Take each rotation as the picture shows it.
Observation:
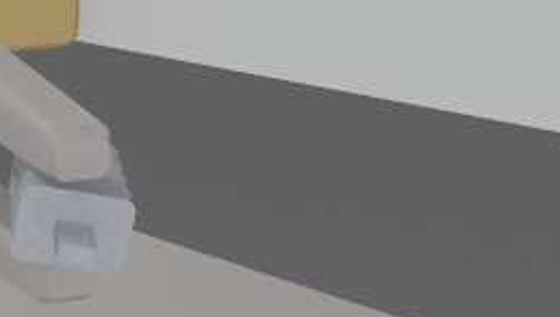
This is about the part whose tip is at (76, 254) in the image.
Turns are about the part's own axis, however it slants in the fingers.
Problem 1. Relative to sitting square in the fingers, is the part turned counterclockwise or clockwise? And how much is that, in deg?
7° clockwise
